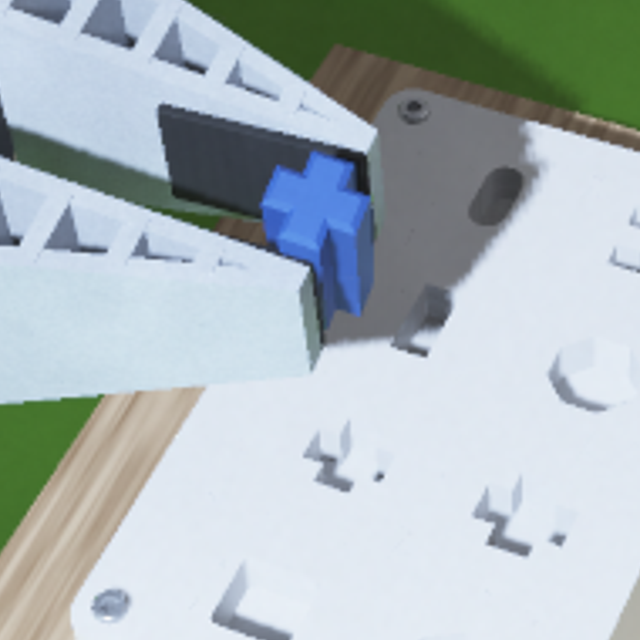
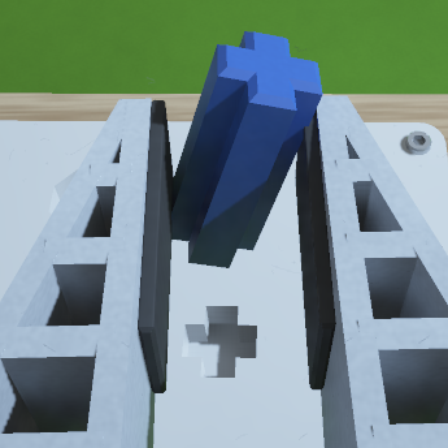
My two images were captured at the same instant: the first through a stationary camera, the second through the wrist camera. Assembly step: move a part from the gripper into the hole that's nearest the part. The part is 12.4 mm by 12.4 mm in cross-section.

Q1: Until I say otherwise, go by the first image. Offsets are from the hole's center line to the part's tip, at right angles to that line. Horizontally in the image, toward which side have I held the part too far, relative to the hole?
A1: The left.
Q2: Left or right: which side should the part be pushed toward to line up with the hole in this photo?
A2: right
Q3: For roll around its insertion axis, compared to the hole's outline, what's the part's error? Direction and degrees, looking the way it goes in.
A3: Counterclockwise 4°
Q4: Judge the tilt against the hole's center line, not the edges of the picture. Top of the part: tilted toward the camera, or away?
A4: Toward
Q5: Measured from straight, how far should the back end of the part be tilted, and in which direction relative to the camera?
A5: 20°, away from the camera
